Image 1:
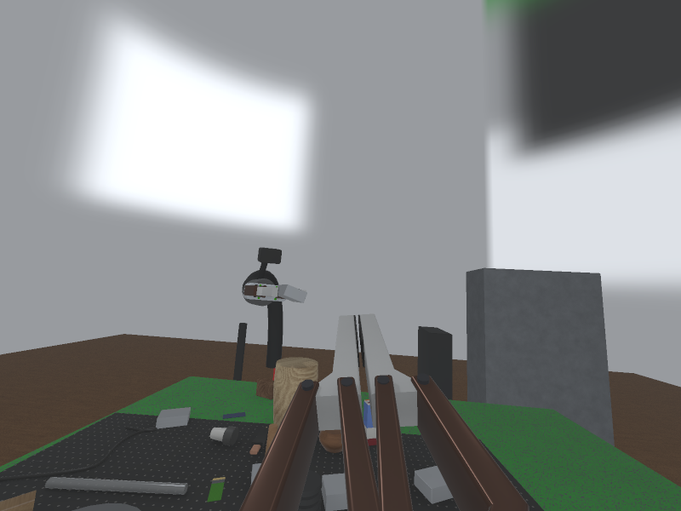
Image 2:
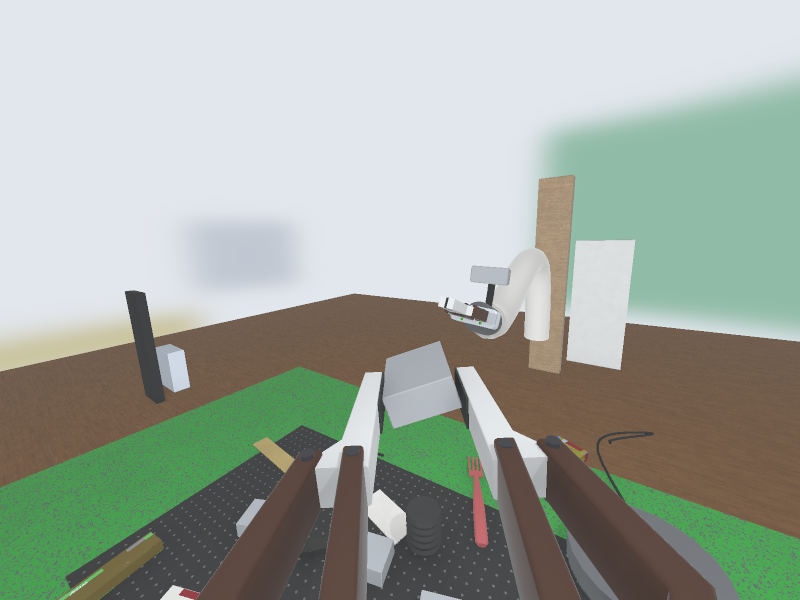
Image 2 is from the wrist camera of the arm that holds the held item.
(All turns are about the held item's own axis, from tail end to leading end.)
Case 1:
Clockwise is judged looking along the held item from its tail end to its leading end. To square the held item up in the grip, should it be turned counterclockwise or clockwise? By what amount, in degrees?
Clockwise, 16 degrees
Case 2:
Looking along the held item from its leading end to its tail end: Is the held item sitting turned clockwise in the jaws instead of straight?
Yes
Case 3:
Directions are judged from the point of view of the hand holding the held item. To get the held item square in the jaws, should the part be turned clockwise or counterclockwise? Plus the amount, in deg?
Clockwise, 16 degrees
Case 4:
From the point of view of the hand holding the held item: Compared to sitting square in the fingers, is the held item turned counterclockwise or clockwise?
Counterclockwise
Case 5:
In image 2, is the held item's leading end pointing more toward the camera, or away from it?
Away
